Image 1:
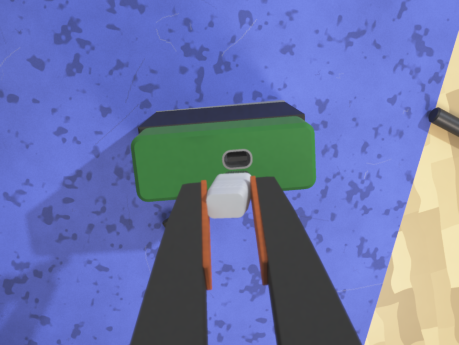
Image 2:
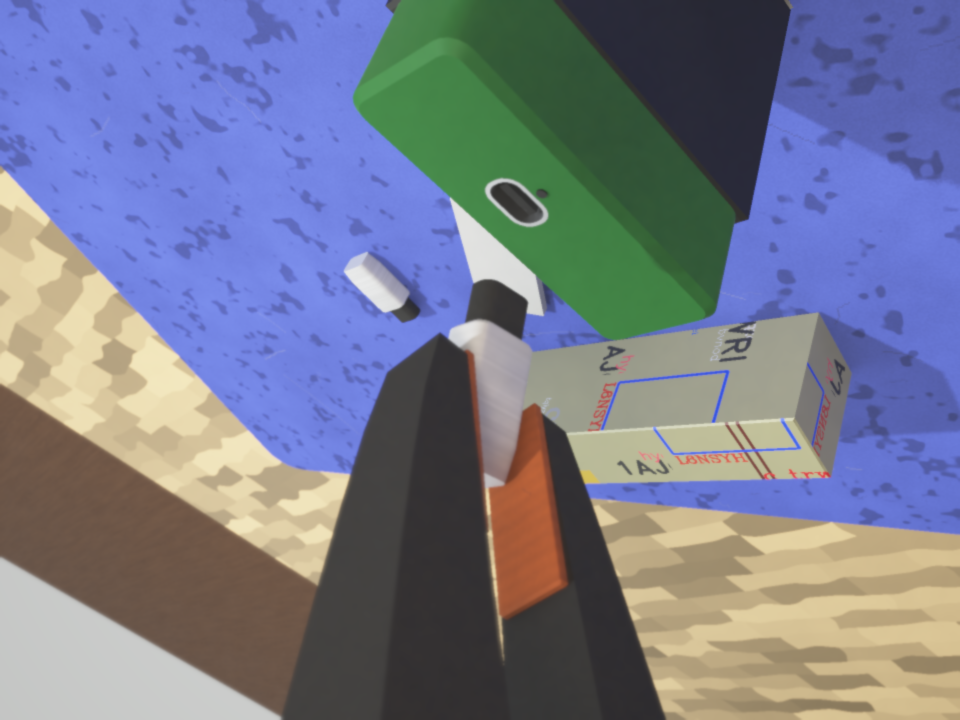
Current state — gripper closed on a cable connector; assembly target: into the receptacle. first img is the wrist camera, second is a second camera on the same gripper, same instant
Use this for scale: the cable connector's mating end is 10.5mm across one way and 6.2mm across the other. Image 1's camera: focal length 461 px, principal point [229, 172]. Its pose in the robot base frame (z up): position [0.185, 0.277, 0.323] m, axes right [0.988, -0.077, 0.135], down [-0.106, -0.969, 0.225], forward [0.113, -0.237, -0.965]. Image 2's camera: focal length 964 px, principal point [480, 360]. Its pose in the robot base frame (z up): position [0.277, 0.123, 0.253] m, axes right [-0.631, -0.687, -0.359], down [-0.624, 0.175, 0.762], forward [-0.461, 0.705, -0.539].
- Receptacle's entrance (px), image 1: [237, 159]
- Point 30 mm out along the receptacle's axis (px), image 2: [468, 338]

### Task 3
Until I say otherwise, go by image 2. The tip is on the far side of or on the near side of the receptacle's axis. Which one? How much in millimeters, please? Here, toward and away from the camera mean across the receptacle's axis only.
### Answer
Near side, 1.8 mm

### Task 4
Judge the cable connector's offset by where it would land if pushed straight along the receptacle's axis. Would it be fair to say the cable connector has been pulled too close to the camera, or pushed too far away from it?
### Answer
pulled

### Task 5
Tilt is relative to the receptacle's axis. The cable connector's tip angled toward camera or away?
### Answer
toward
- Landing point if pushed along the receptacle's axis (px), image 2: [532, 201]
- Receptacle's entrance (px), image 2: [516, 203]
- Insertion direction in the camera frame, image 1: [-0.02, -0.24, 0.97]
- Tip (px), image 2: [500, 293]

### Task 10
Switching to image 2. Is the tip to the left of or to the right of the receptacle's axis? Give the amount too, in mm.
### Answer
Right, 2.6 mm

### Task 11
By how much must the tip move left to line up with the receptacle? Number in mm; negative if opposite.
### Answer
2.6
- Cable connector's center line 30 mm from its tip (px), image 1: [226, 203]
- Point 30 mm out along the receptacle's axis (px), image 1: [240, 176]

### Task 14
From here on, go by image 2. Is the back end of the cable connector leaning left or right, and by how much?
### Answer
Right, 8°

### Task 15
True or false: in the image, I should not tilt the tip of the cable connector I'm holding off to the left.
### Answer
True
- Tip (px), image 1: [237, 178]
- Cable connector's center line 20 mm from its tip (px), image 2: [479, 402]
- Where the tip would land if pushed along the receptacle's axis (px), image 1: [235, 166]
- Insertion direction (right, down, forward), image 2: [0.29, -0.83, 0.48]
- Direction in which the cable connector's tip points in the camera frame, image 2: [0.18, -0.90, 0.40]

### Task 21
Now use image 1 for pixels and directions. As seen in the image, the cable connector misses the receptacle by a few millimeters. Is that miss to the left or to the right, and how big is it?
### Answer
To the left, 0.9 mm

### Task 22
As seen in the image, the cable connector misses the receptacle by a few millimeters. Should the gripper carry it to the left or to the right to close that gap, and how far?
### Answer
To the right, 0.9 mm
